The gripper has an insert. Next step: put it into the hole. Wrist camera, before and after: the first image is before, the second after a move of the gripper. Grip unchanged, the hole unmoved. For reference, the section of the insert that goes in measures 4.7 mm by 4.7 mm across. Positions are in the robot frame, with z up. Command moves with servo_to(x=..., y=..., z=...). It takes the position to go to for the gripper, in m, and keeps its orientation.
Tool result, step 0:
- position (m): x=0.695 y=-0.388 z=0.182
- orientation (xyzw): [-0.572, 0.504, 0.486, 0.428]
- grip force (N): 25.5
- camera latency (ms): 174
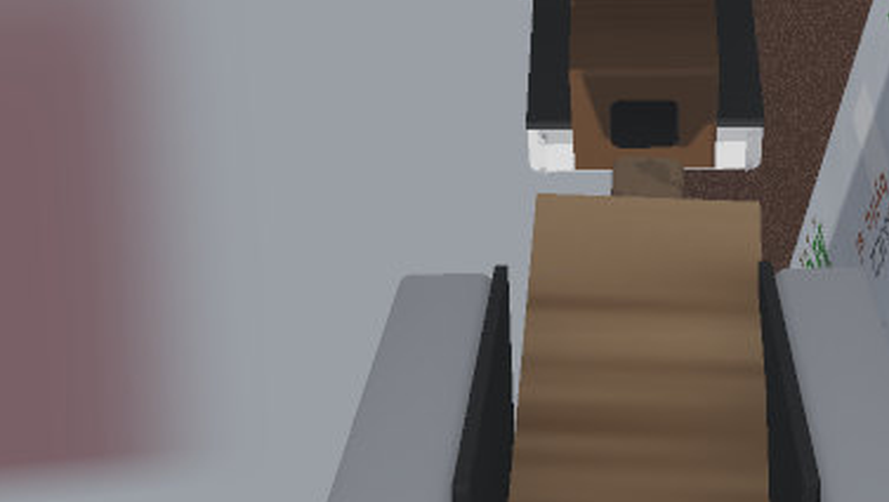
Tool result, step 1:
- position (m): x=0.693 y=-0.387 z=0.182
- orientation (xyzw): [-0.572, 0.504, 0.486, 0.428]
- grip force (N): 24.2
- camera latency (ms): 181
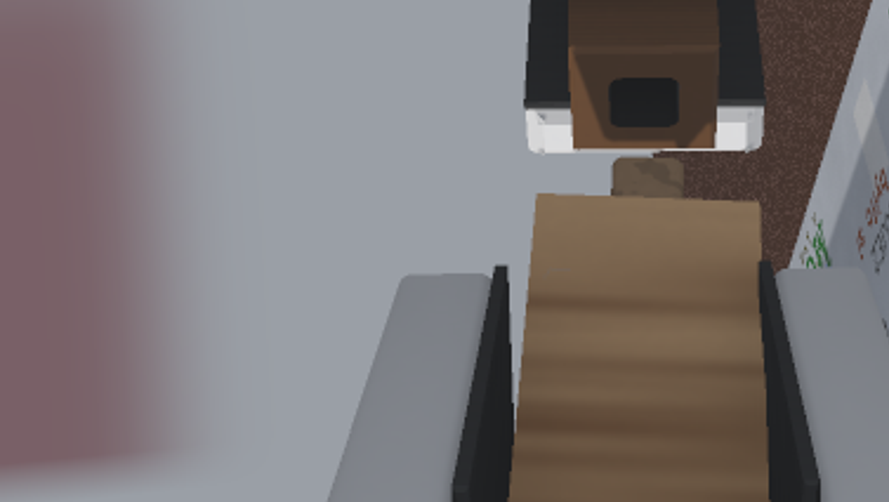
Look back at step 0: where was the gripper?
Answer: x=0.695 y=-0.388 z=0.182

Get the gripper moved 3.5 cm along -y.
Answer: servo_to(x=0.693, y=-0.422, z=0.182)
